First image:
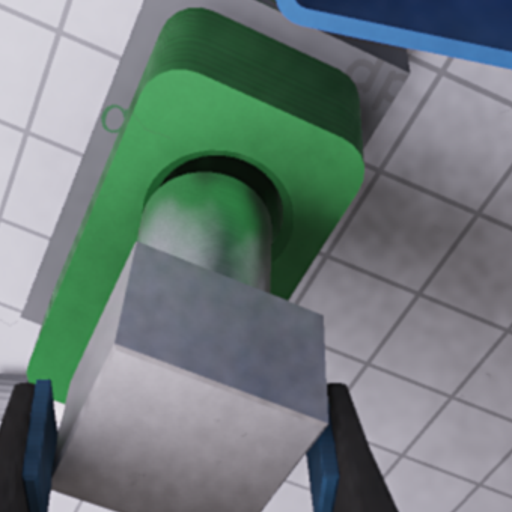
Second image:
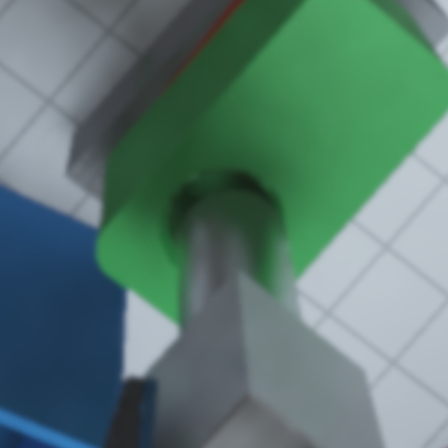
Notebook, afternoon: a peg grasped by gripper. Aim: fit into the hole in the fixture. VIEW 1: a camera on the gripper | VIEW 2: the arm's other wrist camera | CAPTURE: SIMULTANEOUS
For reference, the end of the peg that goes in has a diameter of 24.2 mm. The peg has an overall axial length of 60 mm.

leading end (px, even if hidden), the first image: (206,225)
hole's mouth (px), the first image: (217,218)
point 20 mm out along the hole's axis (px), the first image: (208,281)
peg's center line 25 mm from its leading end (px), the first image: (197,306)
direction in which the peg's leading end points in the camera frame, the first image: [0.09, -0.66, 0.75]
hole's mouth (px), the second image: (223,226)
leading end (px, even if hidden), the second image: (231,236)
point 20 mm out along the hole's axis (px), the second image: (230,297)
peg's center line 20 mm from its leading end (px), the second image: (238,308)
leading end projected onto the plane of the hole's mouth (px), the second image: (230,228)
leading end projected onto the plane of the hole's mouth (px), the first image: (207,218)

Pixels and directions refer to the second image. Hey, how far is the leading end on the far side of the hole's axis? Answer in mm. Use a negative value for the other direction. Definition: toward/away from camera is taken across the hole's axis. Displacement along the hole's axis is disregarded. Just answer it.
0.7

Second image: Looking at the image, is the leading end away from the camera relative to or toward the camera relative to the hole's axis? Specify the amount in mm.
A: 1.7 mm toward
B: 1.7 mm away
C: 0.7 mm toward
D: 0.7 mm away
D

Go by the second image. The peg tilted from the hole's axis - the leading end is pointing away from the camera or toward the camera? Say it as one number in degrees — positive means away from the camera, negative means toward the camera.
0

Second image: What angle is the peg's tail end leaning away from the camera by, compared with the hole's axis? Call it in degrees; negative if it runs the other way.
0

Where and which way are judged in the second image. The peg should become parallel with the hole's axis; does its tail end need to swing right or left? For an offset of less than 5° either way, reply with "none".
none

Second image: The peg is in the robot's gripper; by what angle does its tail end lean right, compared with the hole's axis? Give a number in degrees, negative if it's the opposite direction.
-1
